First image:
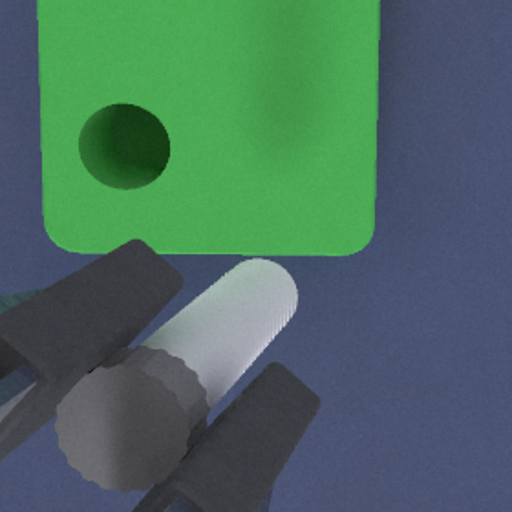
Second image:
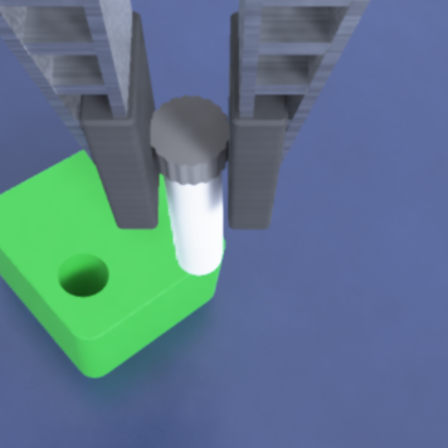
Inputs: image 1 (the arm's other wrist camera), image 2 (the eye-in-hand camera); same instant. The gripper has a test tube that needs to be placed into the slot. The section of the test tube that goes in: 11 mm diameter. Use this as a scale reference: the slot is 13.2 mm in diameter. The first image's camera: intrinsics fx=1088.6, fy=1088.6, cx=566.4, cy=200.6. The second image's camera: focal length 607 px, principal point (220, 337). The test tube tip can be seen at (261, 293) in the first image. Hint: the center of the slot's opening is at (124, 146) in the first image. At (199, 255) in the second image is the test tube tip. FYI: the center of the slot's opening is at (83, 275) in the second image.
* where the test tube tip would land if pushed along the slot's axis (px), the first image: (269, 272)
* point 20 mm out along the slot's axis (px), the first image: (92, 165)
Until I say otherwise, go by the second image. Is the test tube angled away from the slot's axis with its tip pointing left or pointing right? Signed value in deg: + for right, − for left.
+7
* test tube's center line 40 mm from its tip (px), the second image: (191, 163)
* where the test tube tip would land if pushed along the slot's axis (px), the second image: (194, 282)
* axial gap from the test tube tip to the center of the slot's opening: 13 mm
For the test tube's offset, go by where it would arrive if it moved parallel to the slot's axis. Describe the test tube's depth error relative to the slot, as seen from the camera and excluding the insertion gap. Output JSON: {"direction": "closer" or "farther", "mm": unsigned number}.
{"direction": "closer", "mm": 2}
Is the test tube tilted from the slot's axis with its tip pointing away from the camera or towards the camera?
away
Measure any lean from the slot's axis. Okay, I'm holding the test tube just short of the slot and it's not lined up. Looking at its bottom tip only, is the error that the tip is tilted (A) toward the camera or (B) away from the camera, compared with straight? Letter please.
B
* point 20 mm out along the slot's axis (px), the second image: (76, 230)
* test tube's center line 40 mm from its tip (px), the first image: (158, 394)
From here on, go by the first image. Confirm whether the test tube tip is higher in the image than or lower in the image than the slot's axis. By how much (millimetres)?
lower, 20 mm
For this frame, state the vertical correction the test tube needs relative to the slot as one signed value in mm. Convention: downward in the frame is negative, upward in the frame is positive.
+20 mm
